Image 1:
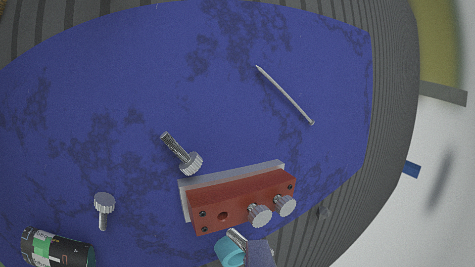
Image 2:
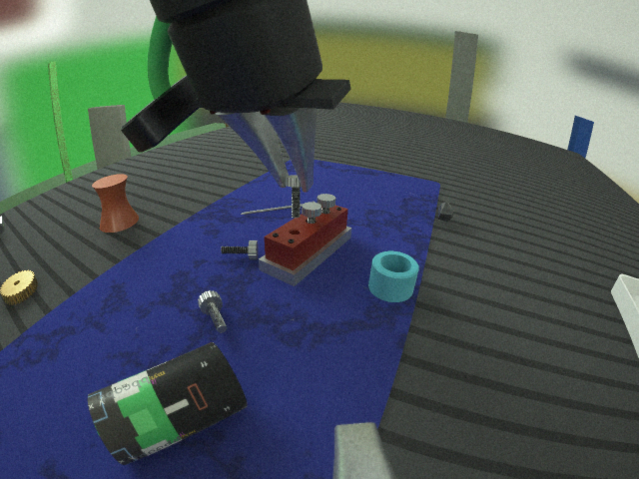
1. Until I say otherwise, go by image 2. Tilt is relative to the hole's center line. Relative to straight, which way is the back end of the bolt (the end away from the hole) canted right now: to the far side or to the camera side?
Far side

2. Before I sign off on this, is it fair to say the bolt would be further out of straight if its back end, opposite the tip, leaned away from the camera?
Yes

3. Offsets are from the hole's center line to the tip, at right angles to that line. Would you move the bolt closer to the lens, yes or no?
No
